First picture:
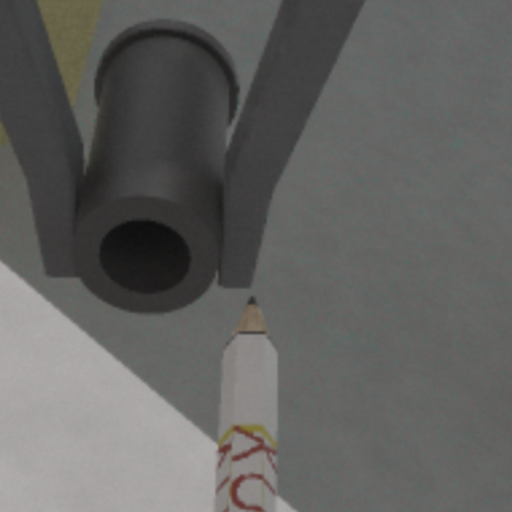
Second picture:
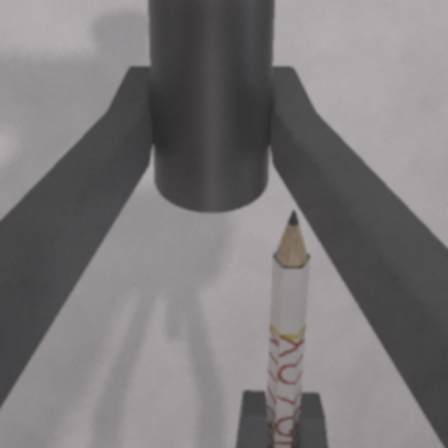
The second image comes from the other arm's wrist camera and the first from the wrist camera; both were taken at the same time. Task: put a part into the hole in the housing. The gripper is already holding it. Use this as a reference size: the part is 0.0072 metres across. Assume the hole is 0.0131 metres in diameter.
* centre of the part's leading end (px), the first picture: [252, 298]
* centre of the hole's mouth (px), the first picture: [144, 257]
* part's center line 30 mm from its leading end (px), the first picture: [246, 456]
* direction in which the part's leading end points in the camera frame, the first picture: [0.04, -0.72, 0.69]
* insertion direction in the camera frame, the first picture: [0.04, -0.72, 0.69]
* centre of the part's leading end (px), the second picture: [294, 211]
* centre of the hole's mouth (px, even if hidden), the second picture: [211, 176]
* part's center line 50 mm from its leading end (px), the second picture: [283, 400]
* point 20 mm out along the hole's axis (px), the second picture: [211, 261]
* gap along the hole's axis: 8 mm
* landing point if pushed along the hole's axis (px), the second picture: [295, 176]
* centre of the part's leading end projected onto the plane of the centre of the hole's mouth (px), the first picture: [253, 263]
